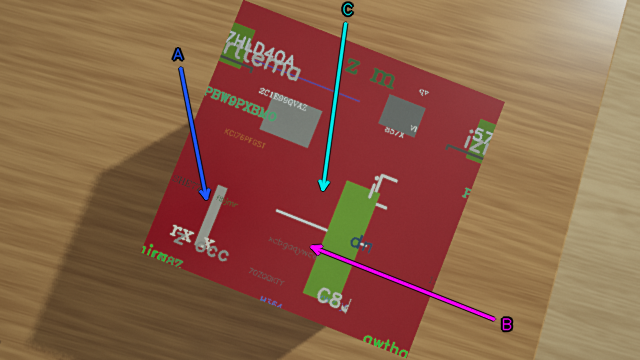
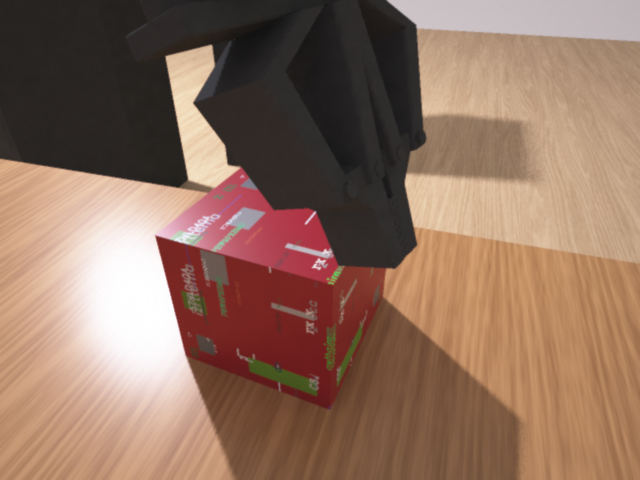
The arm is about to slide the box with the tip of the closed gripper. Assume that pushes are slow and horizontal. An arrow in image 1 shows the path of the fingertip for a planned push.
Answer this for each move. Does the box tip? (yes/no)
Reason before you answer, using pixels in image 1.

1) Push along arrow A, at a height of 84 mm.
Center of mass: [322, 180]
Path: [180, 68] to [206, 198]
The push is 84 mm up, and the edge of the base is 60 mm past the center of mass.
Tipping takes table friction over about 0.7, and most tables have less.
Answer: no
